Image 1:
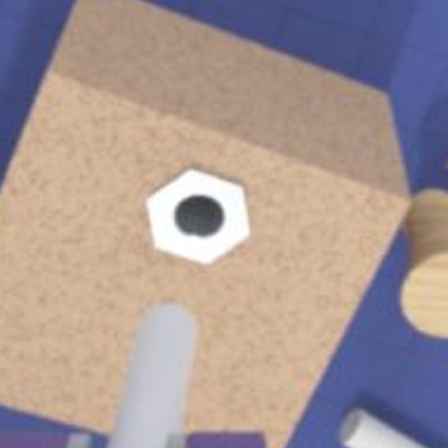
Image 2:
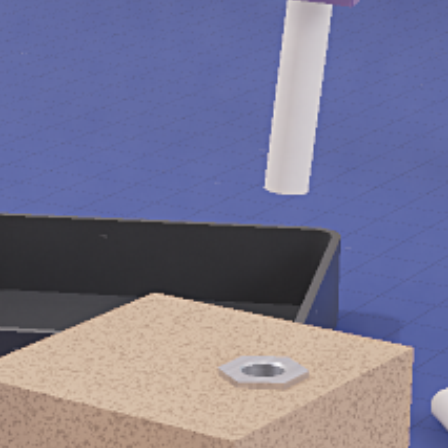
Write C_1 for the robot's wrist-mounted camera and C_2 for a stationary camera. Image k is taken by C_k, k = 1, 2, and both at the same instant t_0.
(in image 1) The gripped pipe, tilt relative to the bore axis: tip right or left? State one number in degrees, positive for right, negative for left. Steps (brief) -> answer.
Tip at [167, 329]
20 mm back along its center line: [151, 408]
If it were straight, that would be at [156, 420]
The difference has a component of 6.4 px left
At about 7.68 px/mm, that's 6.4 / 7.68 = 0.8 mm
Its tail end leans asin(0.8 / 20) = 2° that way, so its tip points right
Answer: +2
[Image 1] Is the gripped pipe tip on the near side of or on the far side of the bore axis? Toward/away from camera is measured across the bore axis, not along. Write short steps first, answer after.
Image 1: tip at [167, 329], bore at [199, 217]
Image 2: tip at [285, 189], bore at [263, 369]
Let g be the gap along the axis, d the offset away from image 1's camera, and s the offset to the right in image 1
s ≈ -3.0 mm
In image 1 it looks 16.7 mm out along the axis: 0.51 g + 0.86 d + 0.01 s = 16.7
In image 2 it looks 36.3 mm out along the axis: 0.94 g + 0.1 d - 0.32 s = 36.3
Solving: g = 37.9 mm, d = -3.0 mm
Answer: near side
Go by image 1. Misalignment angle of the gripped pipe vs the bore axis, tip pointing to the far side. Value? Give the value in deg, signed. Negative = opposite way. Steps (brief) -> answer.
Tip at [167, 329]
20 mm back along its center line: [151, 408]
If it were straight, that would be at [156, 420]
The difference has a component of 11.2 px to the near side
At about 6.15 px/mm, that's 11.2 / 6.15 = 1.8 mm
Its tail end leans asin(1.8 / 20) = 5° that way, so its tip points to the far side
Answer: +5
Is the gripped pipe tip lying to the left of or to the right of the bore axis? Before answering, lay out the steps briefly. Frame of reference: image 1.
Tip at [167, 329], bore at [199, 217]
Gap along the axis ≈ 37.8 mm
Pushed straight in, it lands at [183, 201]
Its miss has a component of 17.1 px left
Scale that way ≈ 5.69 px/mm
Offset = 17.1 / 5.69 = 3.0 mm
Answer: left
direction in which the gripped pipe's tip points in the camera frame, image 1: [-0.08, -0.28, 0.96]
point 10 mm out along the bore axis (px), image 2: [264, 323]
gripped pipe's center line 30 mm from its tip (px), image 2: [305, 40]
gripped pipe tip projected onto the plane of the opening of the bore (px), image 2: [281, 366]
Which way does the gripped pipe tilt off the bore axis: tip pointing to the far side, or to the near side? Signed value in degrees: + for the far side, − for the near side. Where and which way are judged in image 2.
-1
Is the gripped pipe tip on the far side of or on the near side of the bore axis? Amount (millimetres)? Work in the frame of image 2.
far side, 2.0 mm
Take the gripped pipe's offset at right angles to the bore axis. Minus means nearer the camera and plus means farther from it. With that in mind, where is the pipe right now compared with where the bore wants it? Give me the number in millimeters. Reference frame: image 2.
+2.0 mm
